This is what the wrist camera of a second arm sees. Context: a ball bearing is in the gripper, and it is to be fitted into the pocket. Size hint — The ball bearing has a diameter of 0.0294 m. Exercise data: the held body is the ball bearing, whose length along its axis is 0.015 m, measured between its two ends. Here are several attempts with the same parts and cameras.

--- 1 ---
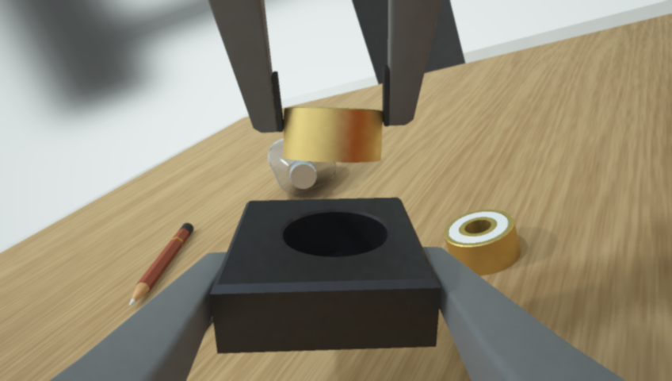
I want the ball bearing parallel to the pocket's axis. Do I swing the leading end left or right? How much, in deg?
right, 2.5 deg
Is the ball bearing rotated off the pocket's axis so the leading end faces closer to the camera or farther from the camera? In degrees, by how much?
closer, 12.3 deg
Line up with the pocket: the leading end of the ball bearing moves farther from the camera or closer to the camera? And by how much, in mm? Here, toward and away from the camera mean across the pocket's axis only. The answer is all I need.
closer, 16 mm
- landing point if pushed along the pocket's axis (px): x=332, y=208
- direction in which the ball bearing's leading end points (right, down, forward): [-0.03, 0.99, 0.14]

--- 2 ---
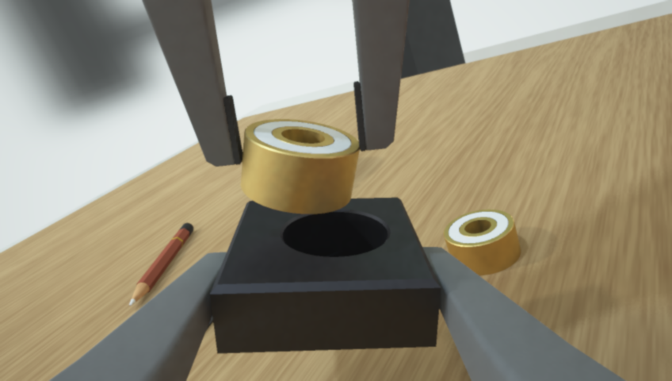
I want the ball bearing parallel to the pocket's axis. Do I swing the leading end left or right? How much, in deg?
right, 8.9 deg
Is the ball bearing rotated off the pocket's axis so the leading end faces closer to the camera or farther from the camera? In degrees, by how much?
farther, 3.9 deg
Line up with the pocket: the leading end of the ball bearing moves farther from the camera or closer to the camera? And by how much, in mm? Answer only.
farther, 2 mm
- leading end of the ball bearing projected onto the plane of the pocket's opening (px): x=298, y=234
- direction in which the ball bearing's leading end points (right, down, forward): [-0.15, 0.90, 0.40]

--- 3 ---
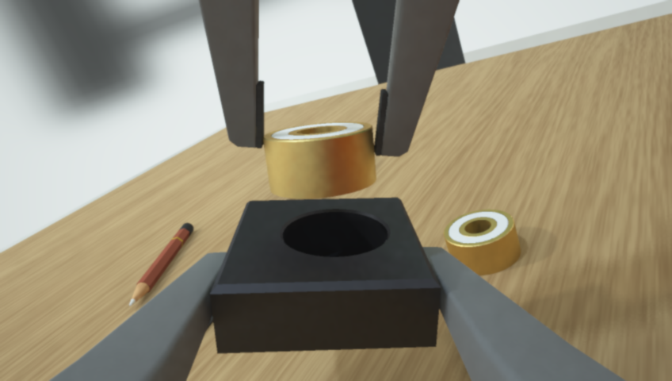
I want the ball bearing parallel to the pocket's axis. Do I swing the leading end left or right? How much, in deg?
left, 4.7 deg
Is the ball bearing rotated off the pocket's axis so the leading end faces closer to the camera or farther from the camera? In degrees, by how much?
closer, 4.8 deg
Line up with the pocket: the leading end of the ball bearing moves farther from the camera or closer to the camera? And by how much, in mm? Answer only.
closer, 2 mm
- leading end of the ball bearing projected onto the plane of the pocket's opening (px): x=324, y=227
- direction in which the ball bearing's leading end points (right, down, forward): [0.10, 0.96, 0.27]

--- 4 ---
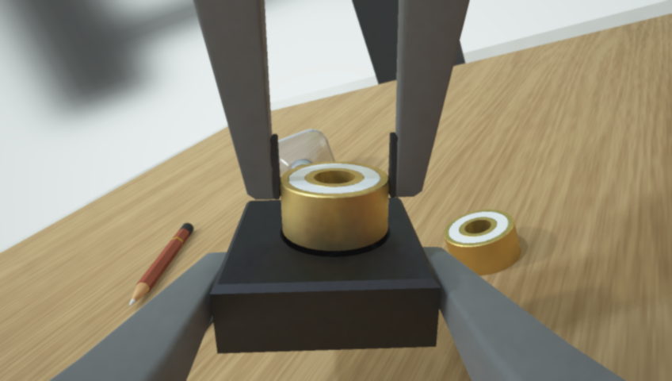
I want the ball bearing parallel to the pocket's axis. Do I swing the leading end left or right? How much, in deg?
0.0 deg
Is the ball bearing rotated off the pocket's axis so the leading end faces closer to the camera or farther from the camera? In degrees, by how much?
0.0 deg
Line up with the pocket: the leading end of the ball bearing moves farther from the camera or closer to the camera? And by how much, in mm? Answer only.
0 mm
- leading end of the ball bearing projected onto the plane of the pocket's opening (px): x=335, y=230
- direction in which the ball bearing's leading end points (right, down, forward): [0.01, 0.94, 0.35]

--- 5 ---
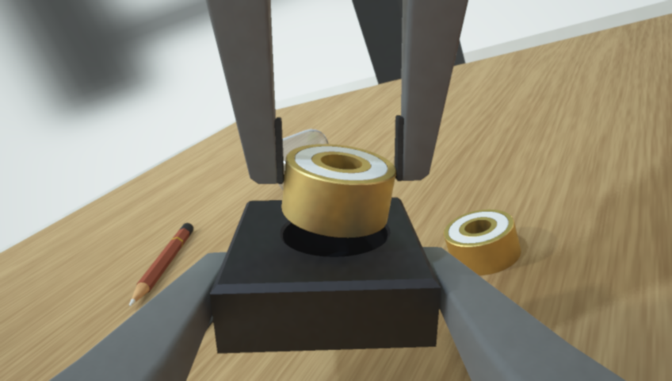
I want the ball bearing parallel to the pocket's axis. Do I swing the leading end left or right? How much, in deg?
right, 7.6 deg
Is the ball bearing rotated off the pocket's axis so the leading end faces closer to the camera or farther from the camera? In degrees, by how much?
farther, 3.0 deg
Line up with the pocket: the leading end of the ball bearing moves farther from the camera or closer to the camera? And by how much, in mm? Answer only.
0 mm
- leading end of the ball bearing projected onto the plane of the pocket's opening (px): x=335, y=230
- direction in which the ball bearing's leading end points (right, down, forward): [-0.12, 0.91, 0.40]

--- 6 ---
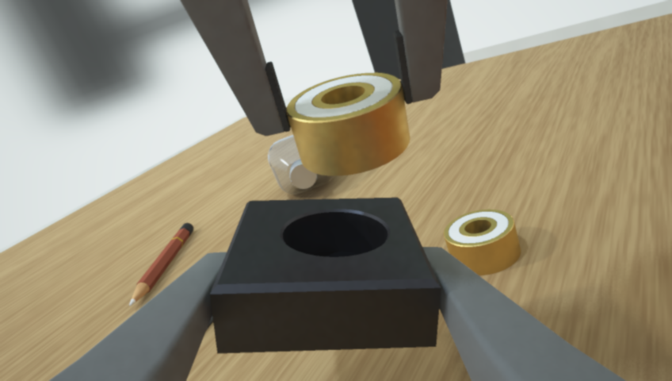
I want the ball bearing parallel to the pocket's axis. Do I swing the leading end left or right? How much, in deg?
left, 11.9 deg
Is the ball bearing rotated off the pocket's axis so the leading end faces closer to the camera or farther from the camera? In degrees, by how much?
farther, 11.8 deg
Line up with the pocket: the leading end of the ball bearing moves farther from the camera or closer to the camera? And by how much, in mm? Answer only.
closer, 1 mm
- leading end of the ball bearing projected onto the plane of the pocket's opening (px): x=354, y=228
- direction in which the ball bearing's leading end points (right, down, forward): [0.22, 0.83, 0.52]

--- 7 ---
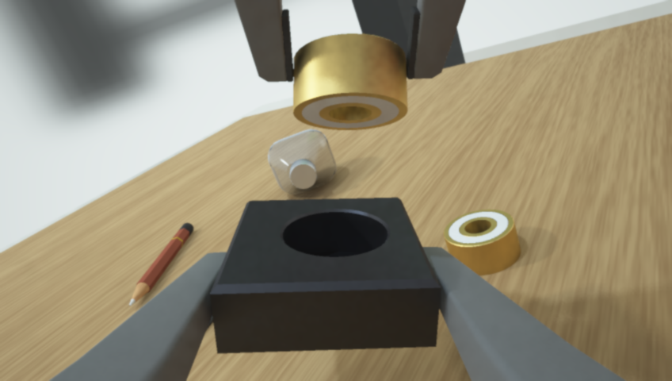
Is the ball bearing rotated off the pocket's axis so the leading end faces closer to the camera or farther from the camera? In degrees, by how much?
closer, 29.7 deg
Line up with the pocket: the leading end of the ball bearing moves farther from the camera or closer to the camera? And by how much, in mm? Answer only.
closer, 1 mm
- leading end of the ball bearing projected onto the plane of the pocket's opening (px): x=350, y=228
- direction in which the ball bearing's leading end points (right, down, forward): [0.01, 0.99, -0.16]
